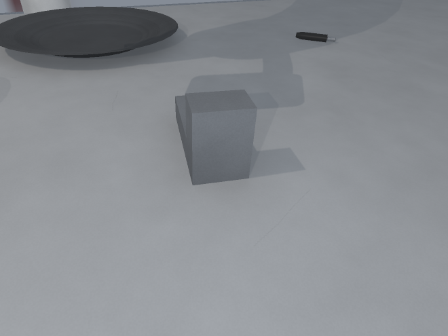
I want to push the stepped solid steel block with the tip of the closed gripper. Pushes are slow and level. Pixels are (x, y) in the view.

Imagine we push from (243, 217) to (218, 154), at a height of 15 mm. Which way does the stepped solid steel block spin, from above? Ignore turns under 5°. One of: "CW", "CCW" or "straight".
straight
